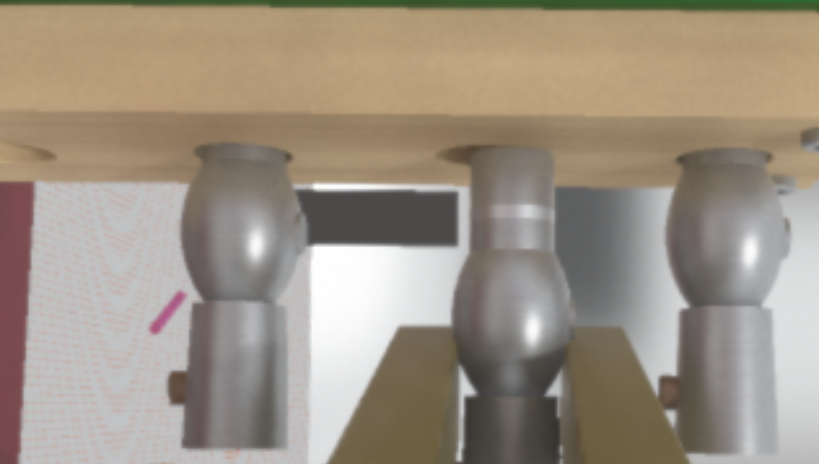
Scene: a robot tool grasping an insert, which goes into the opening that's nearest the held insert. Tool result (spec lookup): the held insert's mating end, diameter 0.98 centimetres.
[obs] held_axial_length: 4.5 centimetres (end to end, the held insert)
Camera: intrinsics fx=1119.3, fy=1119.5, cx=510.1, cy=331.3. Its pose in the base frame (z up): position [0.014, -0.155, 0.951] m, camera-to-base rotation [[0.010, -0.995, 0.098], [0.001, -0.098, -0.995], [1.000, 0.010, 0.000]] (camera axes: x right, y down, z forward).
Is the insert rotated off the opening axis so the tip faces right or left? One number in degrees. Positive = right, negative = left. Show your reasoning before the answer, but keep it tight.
Tip at (512, 154)
30 mm back along its center line: (511, 412)
If it were straight, that would be at (509, 413)
The difference has a component of 1.8 px right
At about 8.7 px/mm, that's 1.8 / 8.7 = 0.2 mm
Its back end leans asin(0.2 / 30) = 0° that way
Final answer: 0

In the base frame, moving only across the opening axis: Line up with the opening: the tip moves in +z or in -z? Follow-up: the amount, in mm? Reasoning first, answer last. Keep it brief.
Move right ≈ -3.3 mm, along [0.00, -0.01, 1.00]
Move away from the camera ≈ 3.3 mm, along [0.02, -1.00, -0.01]
z: -3.3 × 1.0 + 3.3 × -0.01 = -3.3 mm
Final answer: -z, 3.3 mm

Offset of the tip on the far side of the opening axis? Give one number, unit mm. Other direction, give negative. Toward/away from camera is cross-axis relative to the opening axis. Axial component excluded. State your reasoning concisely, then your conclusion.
Tip at (512, 154), opening at (484, 157)
Gap along the axis ≈ 0.4 mm
Pushed straight in, it lands at (512, 151)
Its miss has a component of 6.7 px toward the camera
Scale that way ≈ 2.04 px/mm
Offset = 6.7 / 2.04 = 3.3 mm
Final answer: -3.3

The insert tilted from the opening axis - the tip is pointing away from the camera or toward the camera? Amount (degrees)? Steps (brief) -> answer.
If it were straight, the insert would be seen about 76° from end-on
It's seen about 80° from end-on
Its back end leans 80 - 76 = 4° away from the camera, so its tip points toward the camera
Final answer: Toward, 4 degrees

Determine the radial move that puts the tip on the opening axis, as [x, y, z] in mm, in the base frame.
[0.0, -3.2, -3.3]

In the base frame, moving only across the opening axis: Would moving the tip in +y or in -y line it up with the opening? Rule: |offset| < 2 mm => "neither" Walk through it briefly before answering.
Move right ≈ -3.3 mm, along [0.00, -0.01, 1.00]
Move away from the camera ≈ 3.3 mm, along [0.02, -1.00, -0.01]
y: -3.3 × -0.01 + 3.3 × -1.0 = -3.3 mm
Final answer: -y

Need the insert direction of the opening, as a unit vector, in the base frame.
[1.00, 0.02, 0.00]

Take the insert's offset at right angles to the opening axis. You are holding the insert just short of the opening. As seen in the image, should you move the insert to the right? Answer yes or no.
No

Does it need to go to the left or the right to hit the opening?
left

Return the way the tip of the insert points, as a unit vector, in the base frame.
[1.00, 0.07, -0.01]
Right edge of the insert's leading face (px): (552, 154)
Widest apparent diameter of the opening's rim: 93 px
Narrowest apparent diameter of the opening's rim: 22 px
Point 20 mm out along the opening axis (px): (482, 324)
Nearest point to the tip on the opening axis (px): (484, 160)
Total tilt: 3 degrees
